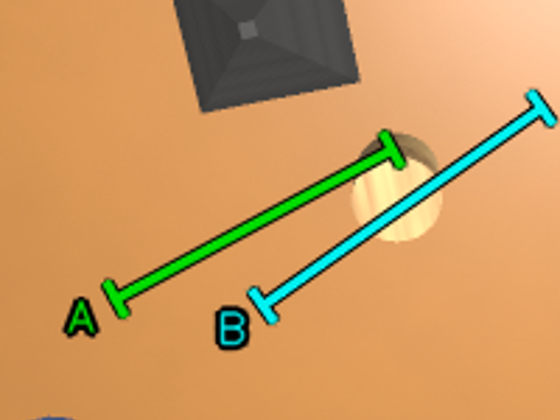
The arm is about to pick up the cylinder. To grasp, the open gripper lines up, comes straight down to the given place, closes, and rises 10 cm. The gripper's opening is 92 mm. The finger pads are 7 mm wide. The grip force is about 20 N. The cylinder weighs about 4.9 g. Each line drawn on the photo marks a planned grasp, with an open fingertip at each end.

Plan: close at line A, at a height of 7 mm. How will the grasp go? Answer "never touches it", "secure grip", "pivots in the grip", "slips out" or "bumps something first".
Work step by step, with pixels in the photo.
Open fingertips: (115, 299) and (392, 149)
Way in: a finger hits the cylinder at (398, 174).
Answer: bumps something first
